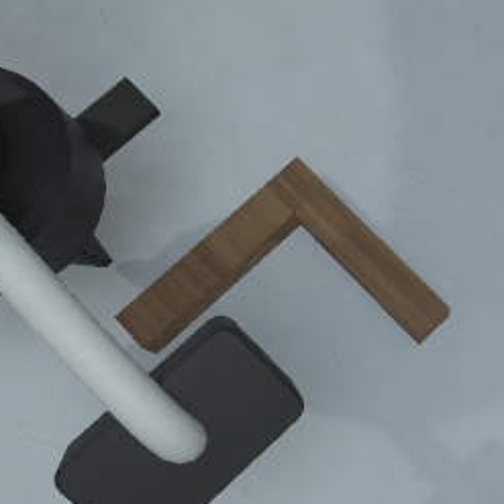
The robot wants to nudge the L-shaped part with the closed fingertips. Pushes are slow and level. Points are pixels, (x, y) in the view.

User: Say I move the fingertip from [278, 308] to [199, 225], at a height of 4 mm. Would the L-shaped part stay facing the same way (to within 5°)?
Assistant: No.
